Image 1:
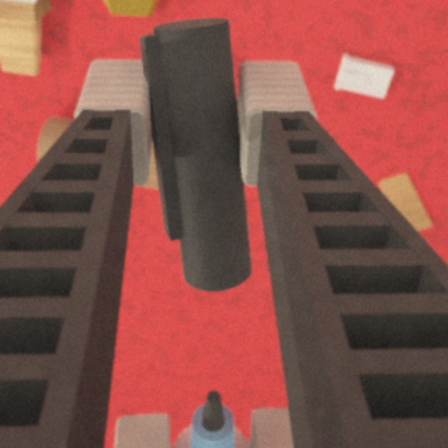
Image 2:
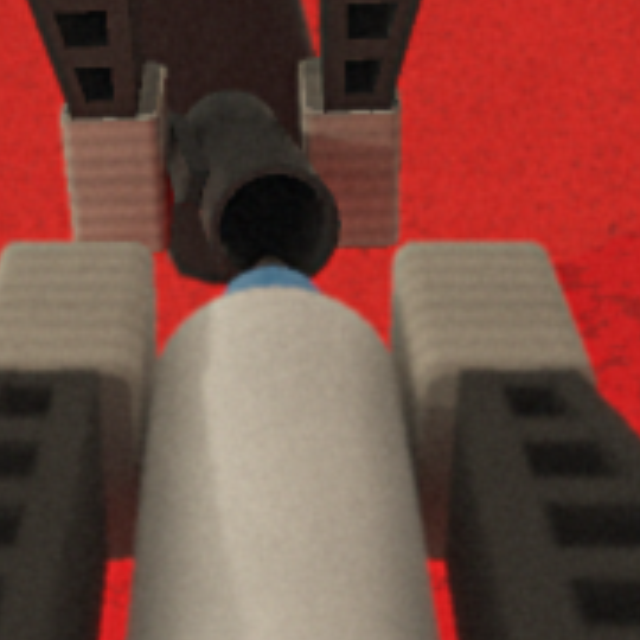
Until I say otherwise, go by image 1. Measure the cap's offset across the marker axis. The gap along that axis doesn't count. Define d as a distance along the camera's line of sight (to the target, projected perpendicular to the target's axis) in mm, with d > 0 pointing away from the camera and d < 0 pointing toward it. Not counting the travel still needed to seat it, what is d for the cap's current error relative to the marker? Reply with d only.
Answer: 8
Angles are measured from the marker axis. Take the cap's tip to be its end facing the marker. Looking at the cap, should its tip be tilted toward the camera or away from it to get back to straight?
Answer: away
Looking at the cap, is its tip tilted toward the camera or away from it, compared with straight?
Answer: toward
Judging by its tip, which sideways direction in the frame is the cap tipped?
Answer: Right
